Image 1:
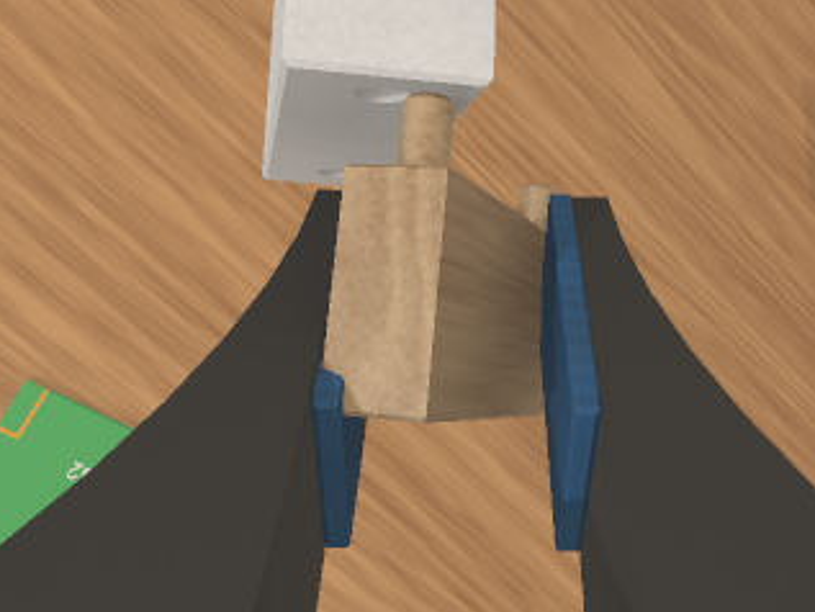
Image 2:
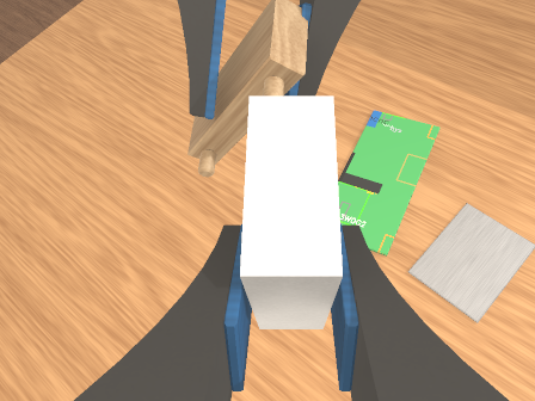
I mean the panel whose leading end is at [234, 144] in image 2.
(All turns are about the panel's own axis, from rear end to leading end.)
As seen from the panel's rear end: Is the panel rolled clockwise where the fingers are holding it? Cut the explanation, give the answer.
no
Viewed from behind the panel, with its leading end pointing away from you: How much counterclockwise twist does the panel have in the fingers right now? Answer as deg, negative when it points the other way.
20
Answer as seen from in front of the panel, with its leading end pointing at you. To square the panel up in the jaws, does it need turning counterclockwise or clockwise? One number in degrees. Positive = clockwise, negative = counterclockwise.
-20
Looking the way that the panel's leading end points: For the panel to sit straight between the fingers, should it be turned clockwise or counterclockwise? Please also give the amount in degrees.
20° clockwise
